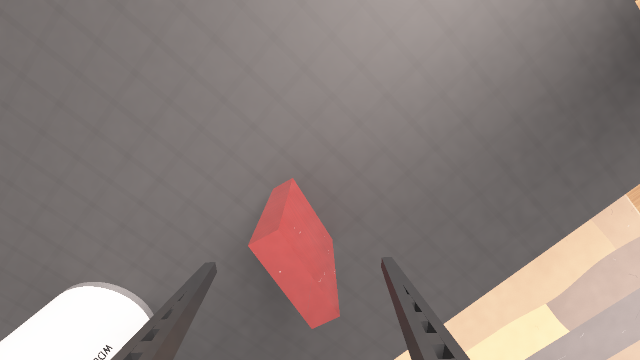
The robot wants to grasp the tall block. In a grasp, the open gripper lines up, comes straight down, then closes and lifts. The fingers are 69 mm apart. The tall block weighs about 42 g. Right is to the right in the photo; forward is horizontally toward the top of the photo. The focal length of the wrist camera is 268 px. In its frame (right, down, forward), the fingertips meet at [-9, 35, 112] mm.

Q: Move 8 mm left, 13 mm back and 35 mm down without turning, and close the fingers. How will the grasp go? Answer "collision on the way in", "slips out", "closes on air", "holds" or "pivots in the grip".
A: holds

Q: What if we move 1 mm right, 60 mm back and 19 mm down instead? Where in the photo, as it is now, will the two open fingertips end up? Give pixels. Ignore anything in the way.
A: [244, 335] and [368, 332]

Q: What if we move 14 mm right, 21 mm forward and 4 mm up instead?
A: [243, 225] and [425, 220]

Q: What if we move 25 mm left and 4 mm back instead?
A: [157, 275] and [320, 270]

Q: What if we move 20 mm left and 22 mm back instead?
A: [177, 308] and [332, 304]

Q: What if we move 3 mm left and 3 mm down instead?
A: [211, 263] and [372, 258]

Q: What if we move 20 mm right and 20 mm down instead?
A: [271, 241] and [412, 236]

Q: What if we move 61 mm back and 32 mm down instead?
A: [247, 320] and [362, 316]

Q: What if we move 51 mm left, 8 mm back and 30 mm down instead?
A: [141, 243] and [271, 240]
